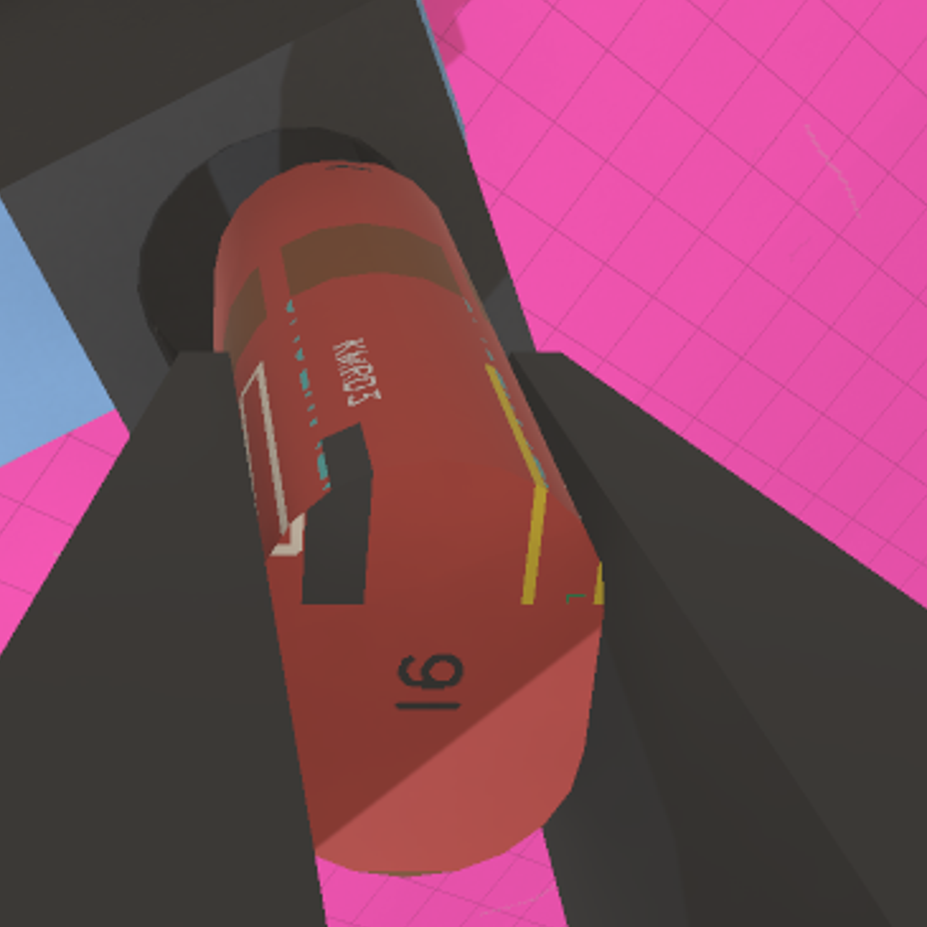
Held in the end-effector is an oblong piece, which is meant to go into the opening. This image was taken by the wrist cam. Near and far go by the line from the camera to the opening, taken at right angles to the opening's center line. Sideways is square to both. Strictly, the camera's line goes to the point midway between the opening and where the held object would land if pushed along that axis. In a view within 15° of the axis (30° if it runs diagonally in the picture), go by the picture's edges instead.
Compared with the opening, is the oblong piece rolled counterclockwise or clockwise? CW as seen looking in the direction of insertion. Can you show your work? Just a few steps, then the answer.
Across its leading end, its midline runs from (213, 324) to (449, 324)
Matched to the opening, that would run from (222, 368) to (442, 280)
So it's rolled about 24° clockwise
Answer: clockwise
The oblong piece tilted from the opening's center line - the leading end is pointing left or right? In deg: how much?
8° right
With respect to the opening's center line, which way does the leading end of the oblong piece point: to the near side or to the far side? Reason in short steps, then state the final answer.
Leading end at (331, 324)
30 mm back along its center line: (392, 565)
If it were straight, that would be at (517, 604)
The difference has a component of 85.6 px to the near side
At about 13.42 px/mm, that's 85.6 / 13.42 = 6.4 mm
Its rear end leans asin(6.4 / 30) = 12° that way, so its leading end points to the far side
Answer: far side
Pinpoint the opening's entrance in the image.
(298, 304)
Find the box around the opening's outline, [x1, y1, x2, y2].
[143, 133, 443, 456]
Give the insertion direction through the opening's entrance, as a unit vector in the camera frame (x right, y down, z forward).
[-0.23, -0.51, 0.83]
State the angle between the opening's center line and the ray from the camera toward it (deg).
36
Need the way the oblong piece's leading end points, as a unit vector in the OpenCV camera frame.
[0.00, -0.43, 0.90]
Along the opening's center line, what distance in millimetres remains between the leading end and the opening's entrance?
3.8 mm
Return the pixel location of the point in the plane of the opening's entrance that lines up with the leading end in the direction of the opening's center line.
(313, 297)
